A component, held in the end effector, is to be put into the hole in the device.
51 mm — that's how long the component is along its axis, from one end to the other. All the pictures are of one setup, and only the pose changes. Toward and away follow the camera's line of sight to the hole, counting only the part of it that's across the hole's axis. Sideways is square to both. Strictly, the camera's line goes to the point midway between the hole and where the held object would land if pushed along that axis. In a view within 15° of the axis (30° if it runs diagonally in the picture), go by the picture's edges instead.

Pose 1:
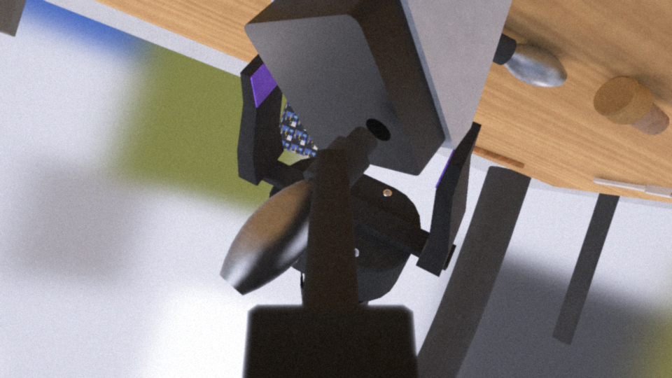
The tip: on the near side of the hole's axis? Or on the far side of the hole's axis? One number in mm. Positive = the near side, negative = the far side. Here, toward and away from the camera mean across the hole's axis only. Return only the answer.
3.5

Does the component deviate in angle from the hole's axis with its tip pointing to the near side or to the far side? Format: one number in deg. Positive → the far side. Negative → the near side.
-2
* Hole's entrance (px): (378, 130)
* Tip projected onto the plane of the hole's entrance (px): (379, 122)
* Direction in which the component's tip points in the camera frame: [0.63, -0.71, 0.32]
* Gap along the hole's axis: 6.1 mm

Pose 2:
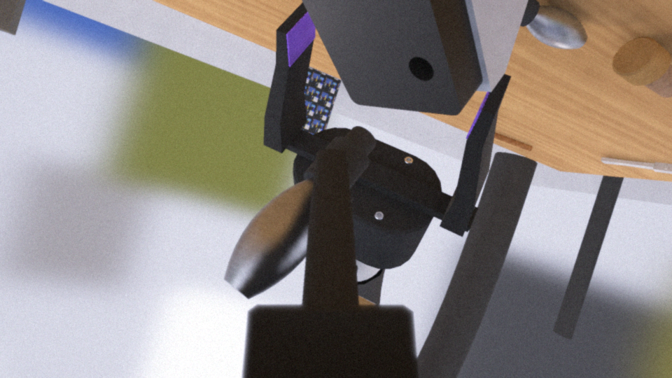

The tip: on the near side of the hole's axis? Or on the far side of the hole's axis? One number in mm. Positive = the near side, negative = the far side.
0.0

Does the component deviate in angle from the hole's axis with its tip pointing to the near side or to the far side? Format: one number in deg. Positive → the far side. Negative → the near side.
0

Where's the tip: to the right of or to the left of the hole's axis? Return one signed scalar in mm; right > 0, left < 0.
0.0
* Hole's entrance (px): (421, 69)
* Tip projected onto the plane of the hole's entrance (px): (421, 69)
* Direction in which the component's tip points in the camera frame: [0.59, -0.72, 0.36]
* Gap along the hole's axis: 29.6 mm

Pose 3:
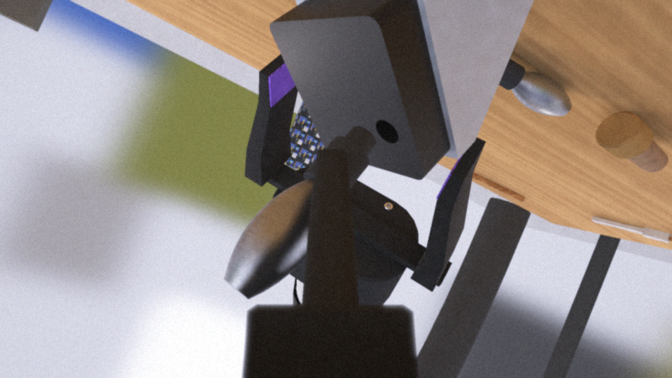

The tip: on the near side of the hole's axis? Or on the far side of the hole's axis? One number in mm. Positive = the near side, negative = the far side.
6.4

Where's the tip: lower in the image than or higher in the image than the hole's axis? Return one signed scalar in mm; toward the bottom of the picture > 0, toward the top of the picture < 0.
-3.4
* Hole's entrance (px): (386, 131)
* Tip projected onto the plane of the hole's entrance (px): (388, 114)
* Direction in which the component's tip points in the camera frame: [0.59, -0.72, 0.36]
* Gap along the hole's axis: 10.6 mm

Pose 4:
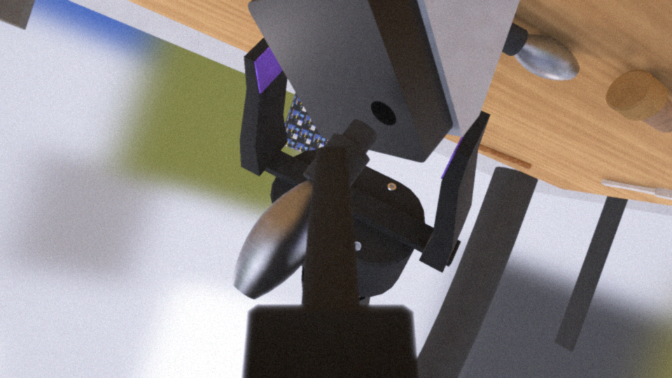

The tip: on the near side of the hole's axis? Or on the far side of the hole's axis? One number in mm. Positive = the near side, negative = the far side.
2.6

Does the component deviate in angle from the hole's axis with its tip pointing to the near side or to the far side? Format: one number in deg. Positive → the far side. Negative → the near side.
-14
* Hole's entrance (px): (383, 113)
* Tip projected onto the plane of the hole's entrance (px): (384, 107)
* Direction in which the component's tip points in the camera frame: [0.60, -0.80, 0.11]
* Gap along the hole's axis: 8.6 mm

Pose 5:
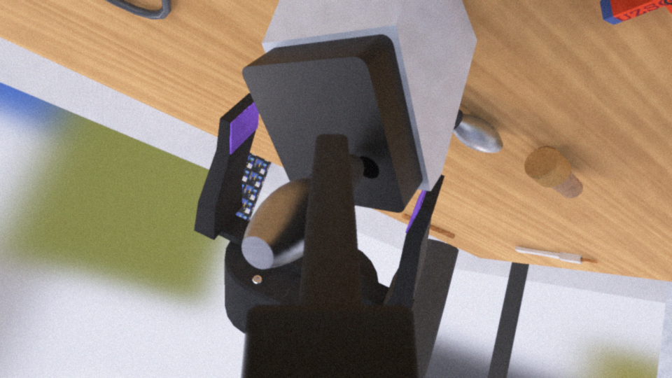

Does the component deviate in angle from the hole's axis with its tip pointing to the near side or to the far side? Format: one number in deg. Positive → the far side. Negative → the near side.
21

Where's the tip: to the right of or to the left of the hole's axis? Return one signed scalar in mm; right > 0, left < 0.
-3.8
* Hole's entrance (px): (367, 167)
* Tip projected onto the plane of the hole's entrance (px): (357, 159)
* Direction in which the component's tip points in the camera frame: [0.40, -0.38, 0.84]
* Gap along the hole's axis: 3.3 mm

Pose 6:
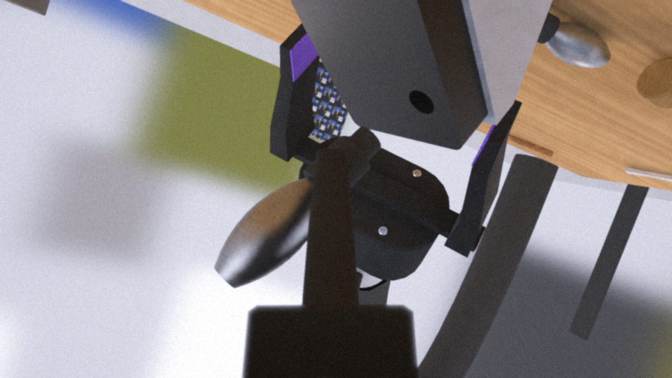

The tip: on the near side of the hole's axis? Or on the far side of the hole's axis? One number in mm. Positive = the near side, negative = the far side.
1.4

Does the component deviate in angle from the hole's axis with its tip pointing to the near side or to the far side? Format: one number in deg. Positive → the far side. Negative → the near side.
-5

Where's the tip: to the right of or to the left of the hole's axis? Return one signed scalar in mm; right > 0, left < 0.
-3.9
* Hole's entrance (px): (421, 102)
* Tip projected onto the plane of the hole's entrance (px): (413, 90)
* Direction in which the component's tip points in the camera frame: [0.70, -0.68, 0.21]
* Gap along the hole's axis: 19.5 mm
